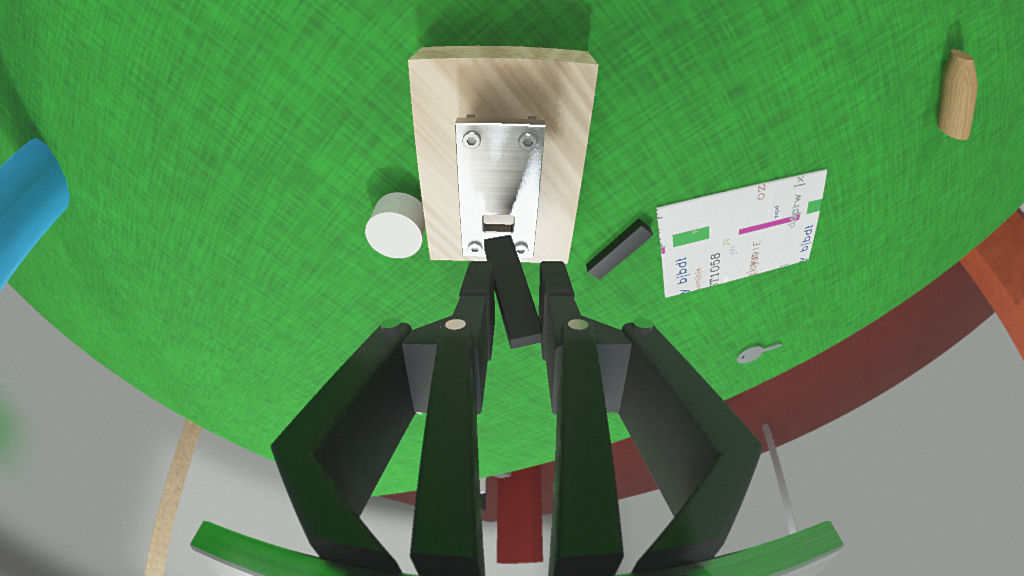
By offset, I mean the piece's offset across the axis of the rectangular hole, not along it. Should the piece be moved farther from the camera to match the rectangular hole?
No
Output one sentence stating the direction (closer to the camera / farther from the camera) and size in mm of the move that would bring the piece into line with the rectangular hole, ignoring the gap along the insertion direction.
Move it 0.8 mm closer to the camera.
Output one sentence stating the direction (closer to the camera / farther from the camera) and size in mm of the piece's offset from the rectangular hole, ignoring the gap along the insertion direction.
The piece is 0.8 mm farther from the camera.
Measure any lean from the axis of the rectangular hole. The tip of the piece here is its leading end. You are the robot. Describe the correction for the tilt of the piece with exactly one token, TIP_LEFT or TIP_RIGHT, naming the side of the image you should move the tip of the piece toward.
TIP_RIGHT
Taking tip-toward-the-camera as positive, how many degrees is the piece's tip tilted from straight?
7 degrees
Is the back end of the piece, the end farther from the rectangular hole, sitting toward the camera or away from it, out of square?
Away from it
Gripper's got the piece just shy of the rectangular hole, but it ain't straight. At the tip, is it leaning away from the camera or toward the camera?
Toward
